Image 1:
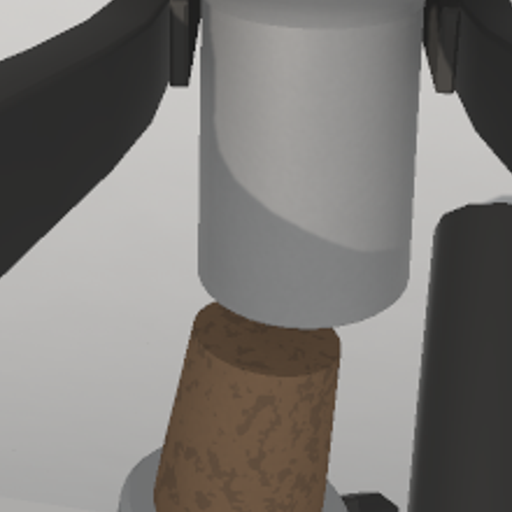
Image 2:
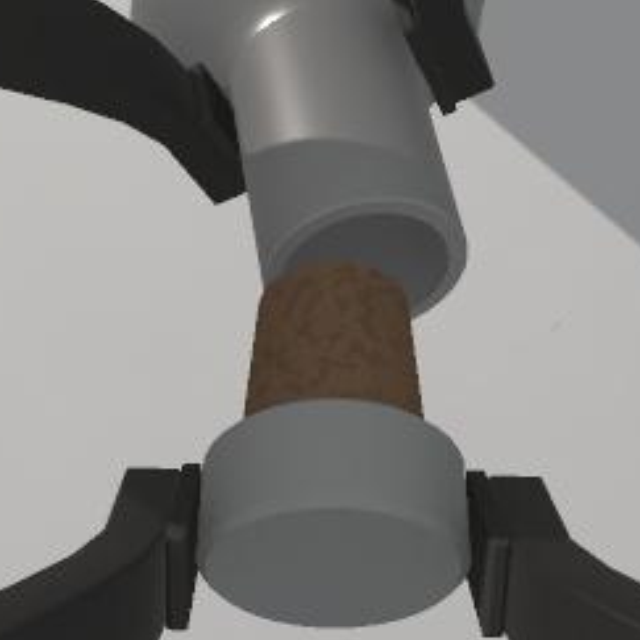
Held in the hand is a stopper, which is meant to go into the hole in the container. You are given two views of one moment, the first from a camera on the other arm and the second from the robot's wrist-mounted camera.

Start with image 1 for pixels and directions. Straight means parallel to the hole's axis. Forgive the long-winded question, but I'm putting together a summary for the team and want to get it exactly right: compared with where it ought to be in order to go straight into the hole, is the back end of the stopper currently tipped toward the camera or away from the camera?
Toward

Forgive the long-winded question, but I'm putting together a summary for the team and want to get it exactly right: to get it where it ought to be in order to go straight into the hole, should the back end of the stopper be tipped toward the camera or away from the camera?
Away

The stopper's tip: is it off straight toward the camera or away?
Away, by 5°.

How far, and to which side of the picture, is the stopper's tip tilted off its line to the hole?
8° to the right

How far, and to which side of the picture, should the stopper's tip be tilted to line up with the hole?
8° to the left

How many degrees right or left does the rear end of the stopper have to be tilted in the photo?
8° right.

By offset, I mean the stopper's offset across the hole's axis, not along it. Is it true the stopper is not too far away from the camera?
Yes

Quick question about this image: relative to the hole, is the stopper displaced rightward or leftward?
It's displaced leftward.
